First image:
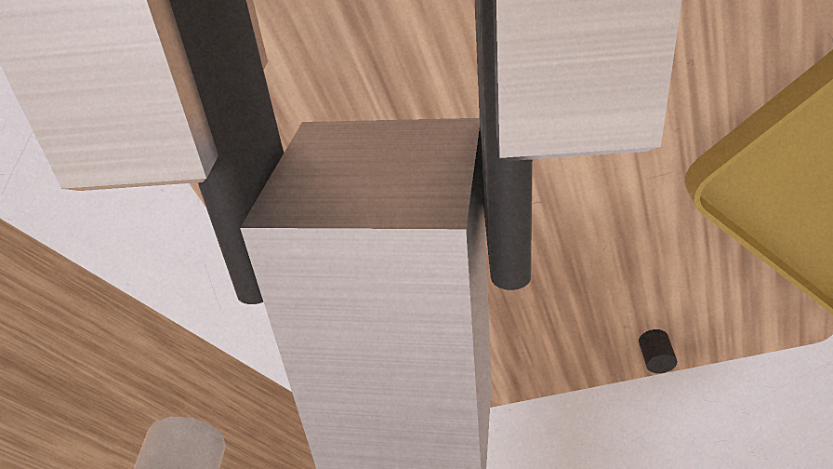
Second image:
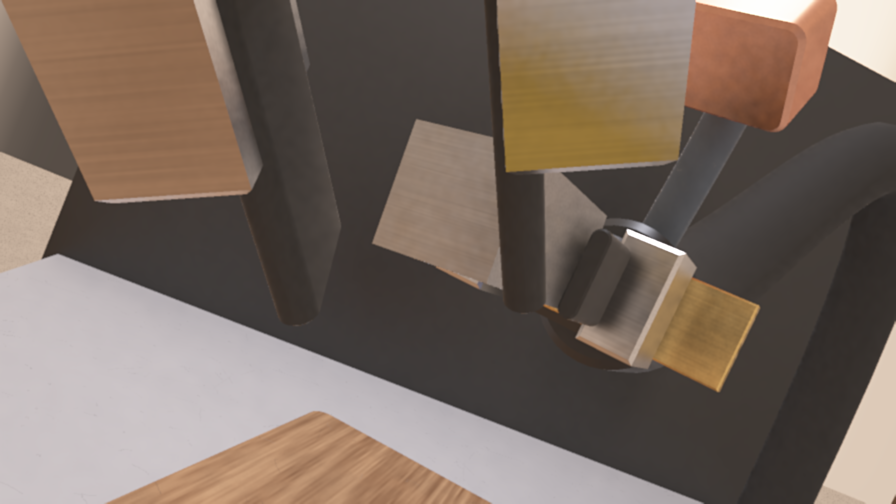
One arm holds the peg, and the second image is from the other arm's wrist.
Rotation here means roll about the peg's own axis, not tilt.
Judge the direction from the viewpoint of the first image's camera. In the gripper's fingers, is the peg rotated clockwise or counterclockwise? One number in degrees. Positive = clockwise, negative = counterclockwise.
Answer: 7
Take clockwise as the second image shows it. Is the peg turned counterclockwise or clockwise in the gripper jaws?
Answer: counterclockwise
